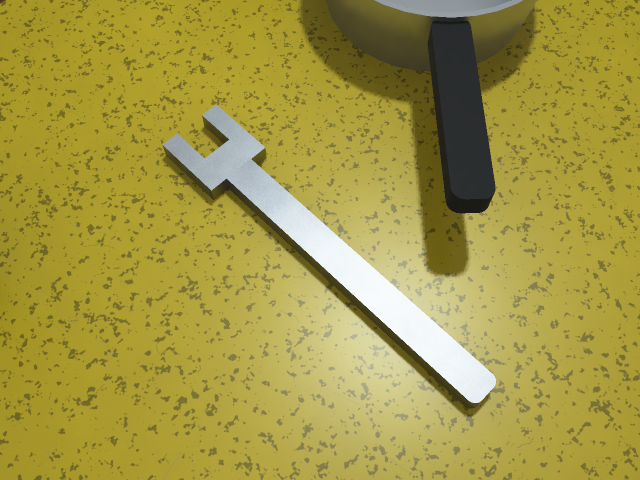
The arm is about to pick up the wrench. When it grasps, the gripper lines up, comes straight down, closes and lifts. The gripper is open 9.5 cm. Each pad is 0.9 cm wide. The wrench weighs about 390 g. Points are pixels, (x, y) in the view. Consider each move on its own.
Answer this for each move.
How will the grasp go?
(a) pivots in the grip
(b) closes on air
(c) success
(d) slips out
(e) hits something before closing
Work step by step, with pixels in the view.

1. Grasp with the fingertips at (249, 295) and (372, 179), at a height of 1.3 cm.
Way in: clear.
Between the pads: nothing. They close 0.2 cm short of it.
Answer: b

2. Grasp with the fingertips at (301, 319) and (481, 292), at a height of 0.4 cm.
Way in: clear.
The fingers overlap it by 0.7 cm from their tips.
Width at the pads: 2.9 cm
Once gripped, the pads press on it about 25° from head-on.
Weight: about 390 g
Center of mass: (311, 238), 5.5 cm horizontally from the middle of where it's gripped
That's more twist than the pads can resist.
Answer: a

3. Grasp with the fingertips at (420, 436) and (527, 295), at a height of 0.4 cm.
Way in: clear.
The fingers overlap it by 0.7 cm from their tips.
Width at the pads: 1.8 cm
Once gripped, the pads press on it head-on.
Weight: about 390 g
Center of mass: (311, 238), 10.8 cm horizontally from the middle of where it's gripped
That's more twist than the pads can resist.
Answer: a

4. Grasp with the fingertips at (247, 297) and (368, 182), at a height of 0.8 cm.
Way in: clear.
The fingers overlap it by 0.3 cm from their tips.
Width at the pads: 1.8 cm
Once gripped, the pads press on it head-on.
Weight: about 390 g
Center of mass: (311, 238), 0.0 cm horizontally from the middle of where it's gripped
The pads can hold that.
Answer: c

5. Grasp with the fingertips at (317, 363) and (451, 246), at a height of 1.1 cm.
Way in: a finger hits the pan at (476, 199).
Answer: e
